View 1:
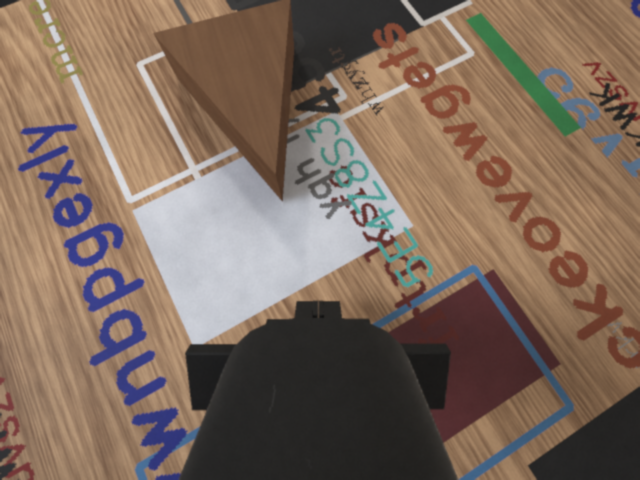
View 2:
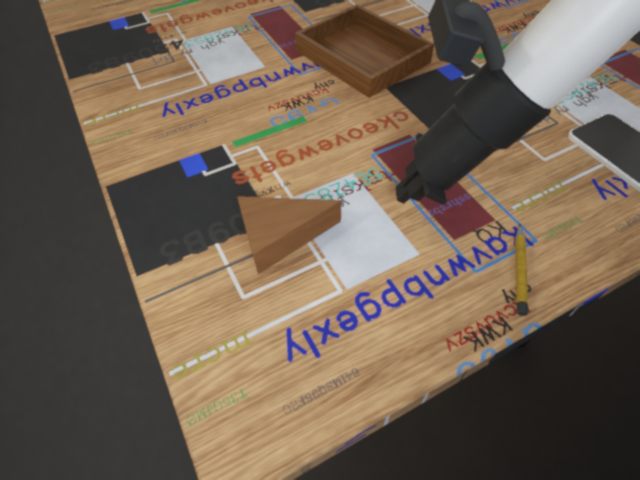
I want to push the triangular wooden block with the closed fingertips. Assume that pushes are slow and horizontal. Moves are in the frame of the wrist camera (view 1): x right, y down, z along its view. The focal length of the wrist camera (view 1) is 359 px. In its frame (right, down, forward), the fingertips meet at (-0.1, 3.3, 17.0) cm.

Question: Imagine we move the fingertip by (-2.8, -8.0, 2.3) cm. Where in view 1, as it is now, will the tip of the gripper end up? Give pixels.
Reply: (266, 152)

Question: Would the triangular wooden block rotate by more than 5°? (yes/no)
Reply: no
